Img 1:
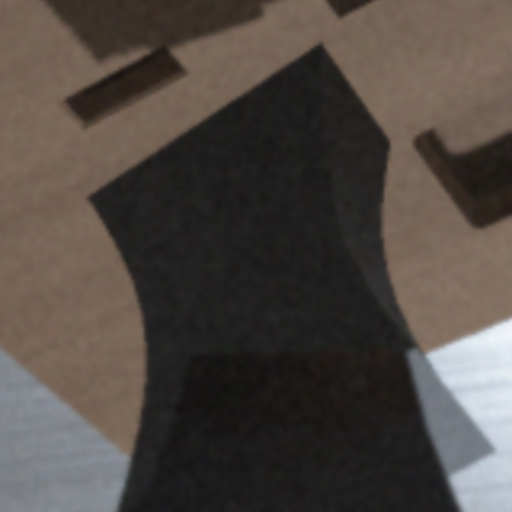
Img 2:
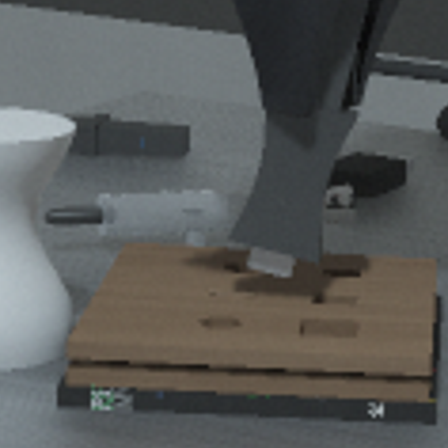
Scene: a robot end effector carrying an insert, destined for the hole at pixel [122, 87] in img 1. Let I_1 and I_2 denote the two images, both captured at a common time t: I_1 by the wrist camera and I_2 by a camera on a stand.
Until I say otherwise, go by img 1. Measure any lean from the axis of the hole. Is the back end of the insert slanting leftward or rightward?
It slants rightward.

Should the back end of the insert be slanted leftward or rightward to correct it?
It should be slanted leftward.

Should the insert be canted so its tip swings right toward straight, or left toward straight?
Right

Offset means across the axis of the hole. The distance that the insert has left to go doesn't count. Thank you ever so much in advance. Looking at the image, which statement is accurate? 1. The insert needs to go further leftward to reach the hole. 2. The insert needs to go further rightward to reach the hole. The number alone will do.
1

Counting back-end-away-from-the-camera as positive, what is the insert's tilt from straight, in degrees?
-10 degrees

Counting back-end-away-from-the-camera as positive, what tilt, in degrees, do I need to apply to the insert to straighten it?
10 degrees

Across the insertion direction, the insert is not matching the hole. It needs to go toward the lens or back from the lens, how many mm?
Back from the lens, 2.8 mm.

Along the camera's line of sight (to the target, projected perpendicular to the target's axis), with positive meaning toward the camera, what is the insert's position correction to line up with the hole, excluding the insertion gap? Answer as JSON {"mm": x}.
{"mm": -2.8}

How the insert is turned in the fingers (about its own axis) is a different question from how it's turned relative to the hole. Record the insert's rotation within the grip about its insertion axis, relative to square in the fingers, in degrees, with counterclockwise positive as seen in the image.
+30°
